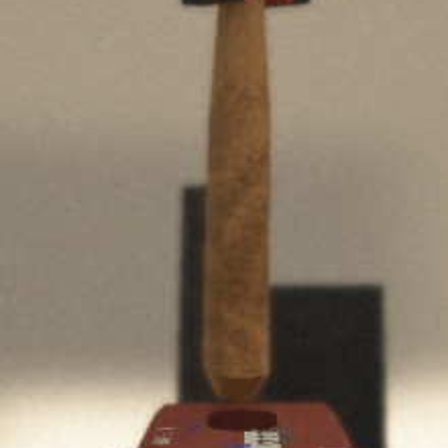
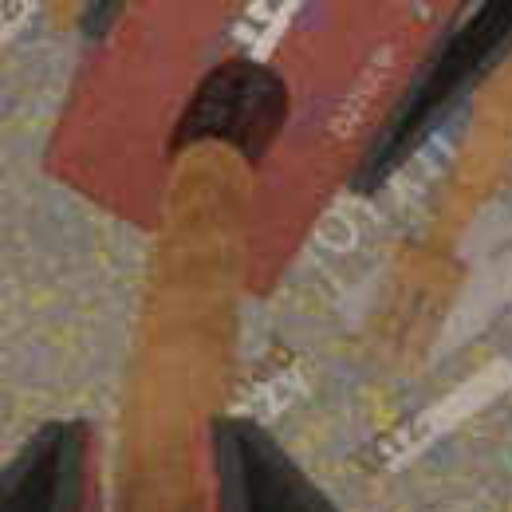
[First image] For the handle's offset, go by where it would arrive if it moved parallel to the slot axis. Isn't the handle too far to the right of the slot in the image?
No

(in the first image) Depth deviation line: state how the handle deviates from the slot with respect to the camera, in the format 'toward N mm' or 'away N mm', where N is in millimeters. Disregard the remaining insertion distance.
away 6.9 mm

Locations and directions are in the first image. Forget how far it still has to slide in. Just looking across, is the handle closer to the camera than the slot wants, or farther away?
farther away

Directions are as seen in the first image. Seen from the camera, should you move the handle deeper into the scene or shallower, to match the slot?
Shallower
